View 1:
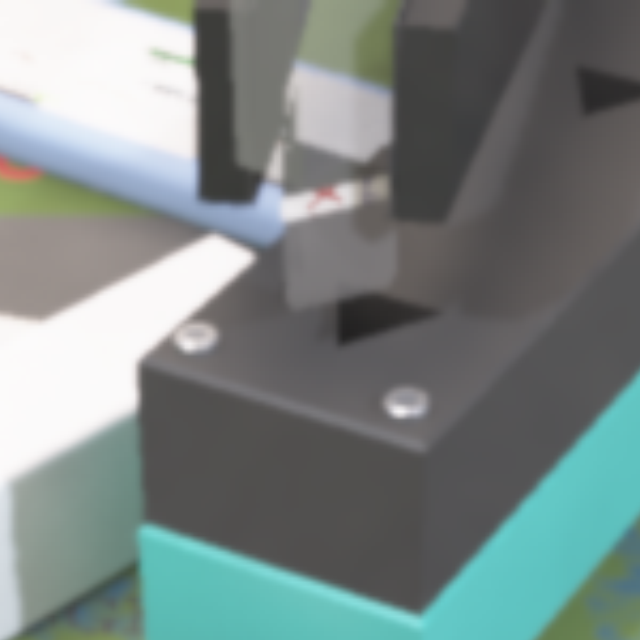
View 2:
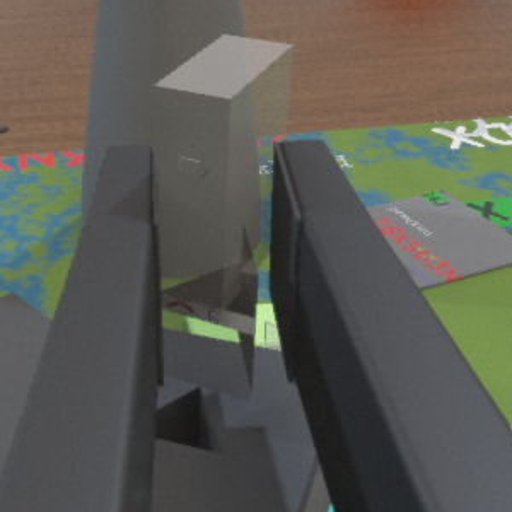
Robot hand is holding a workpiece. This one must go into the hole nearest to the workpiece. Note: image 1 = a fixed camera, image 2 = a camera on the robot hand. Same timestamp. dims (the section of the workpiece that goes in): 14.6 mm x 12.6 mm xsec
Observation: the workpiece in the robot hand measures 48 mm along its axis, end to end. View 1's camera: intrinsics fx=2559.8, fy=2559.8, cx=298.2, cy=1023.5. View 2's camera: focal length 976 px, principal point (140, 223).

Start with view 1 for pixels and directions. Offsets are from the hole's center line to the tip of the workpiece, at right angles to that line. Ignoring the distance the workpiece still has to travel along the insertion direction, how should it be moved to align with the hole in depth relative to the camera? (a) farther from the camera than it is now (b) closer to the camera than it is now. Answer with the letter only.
a
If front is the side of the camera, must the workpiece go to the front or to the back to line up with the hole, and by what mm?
To the back, 3.1 mm.
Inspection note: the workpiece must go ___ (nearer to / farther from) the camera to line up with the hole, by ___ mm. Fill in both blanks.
Farther from, 3.1 mm
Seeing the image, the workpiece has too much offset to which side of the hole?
The left
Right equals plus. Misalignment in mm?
-5.7 mm
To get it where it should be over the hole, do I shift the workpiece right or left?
right
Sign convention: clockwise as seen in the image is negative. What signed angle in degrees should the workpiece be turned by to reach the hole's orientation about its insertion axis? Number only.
7
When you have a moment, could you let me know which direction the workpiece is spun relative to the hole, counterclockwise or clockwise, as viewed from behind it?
Clockwise
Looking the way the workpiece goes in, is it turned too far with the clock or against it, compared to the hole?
With it
